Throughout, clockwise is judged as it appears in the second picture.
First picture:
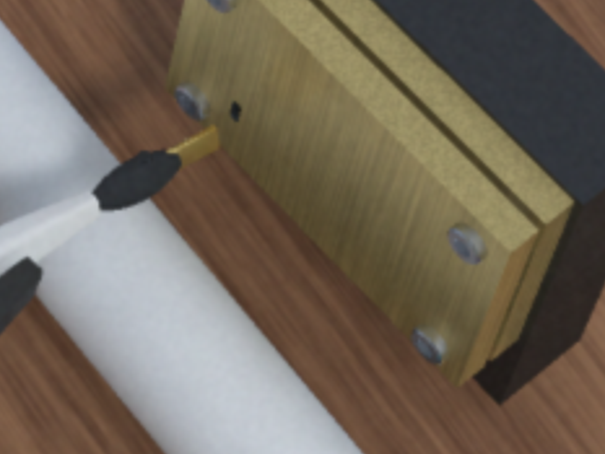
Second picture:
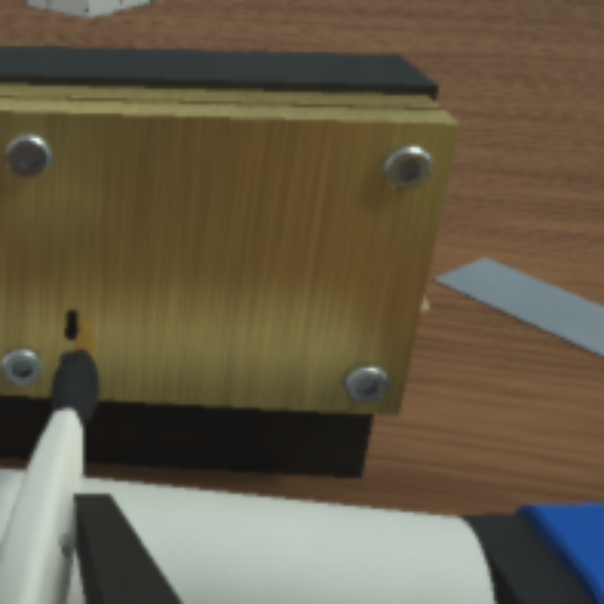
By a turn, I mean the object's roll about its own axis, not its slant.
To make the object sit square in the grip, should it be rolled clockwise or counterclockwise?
Clockwise
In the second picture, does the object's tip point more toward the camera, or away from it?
Away
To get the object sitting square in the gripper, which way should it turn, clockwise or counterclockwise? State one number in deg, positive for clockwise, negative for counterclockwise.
24
